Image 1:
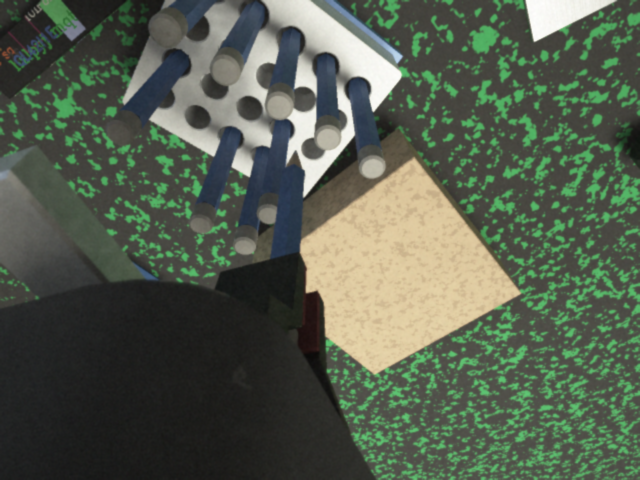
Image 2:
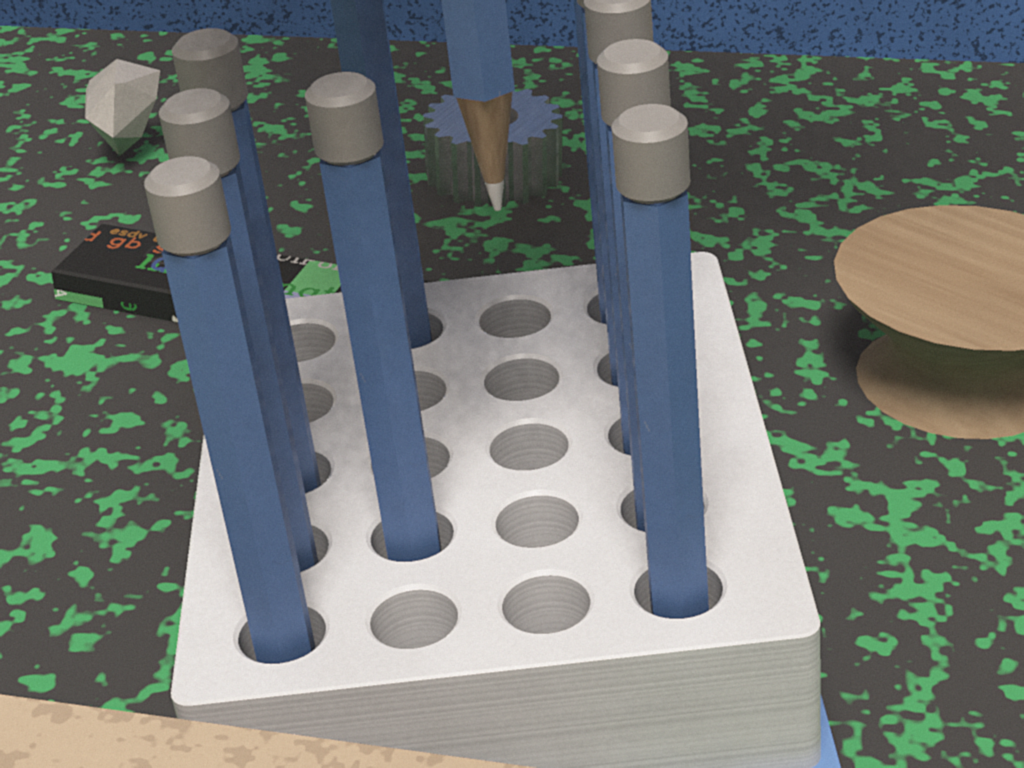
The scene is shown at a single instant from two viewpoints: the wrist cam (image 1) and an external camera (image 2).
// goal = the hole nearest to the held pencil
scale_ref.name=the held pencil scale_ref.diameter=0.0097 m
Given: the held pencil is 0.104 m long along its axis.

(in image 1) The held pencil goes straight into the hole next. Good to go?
Yes. It's lined up and straight, so guide it straight in.
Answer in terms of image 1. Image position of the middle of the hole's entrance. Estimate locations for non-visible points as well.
(302, 99)
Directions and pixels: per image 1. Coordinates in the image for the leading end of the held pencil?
(295, 150)
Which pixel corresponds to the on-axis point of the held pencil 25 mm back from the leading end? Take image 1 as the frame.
(292, 182)
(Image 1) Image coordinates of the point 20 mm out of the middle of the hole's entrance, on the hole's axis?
(301, 115)
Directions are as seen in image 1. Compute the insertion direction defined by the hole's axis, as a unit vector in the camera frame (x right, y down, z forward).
[0.00, -0.63, 0.78]
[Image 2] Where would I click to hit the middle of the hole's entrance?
(536, 518)
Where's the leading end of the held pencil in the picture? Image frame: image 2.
(497, 208)
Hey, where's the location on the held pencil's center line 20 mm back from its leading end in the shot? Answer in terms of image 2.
(483, 82)
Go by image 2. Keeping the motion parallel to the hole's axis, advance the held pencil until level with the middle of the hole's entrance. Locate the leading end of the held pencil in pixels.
(532, 514)
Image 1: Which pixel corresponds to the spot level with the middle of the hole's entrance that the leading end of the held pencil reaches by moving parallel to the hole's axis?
(300, 99)
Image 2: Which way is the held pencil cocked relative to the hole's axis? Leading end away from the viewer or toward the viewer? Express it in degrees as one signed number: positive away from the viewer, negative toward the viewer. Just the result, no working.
0
